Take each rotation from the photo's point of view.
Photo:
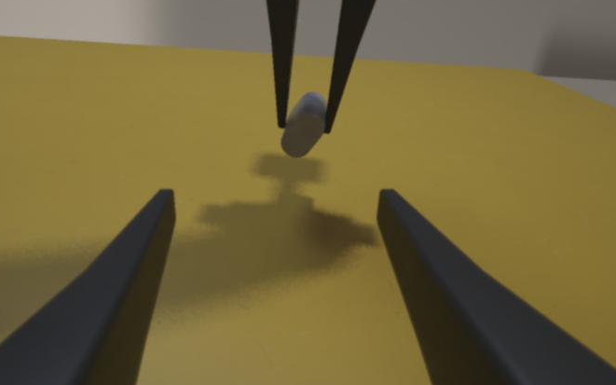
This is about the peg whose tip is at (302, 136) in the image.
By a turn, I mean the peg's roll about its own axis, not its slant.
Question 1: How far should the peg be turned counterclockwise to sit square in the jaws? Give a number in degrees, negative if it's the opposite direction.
+31
